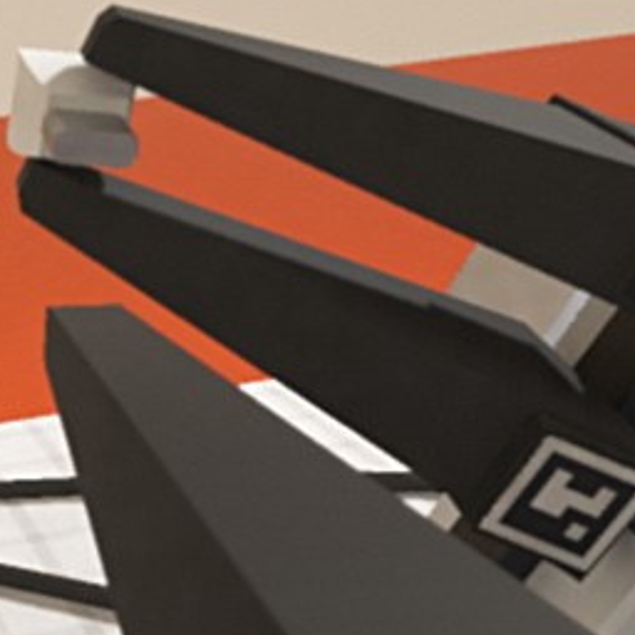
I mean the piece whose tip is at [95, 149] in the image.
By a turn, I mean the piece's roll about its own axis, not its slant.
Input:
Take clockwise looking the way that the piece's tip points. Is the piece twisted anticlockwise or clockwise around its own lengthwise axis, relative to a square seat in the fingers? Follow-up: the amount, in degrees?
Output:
16.7 degrees clockwise
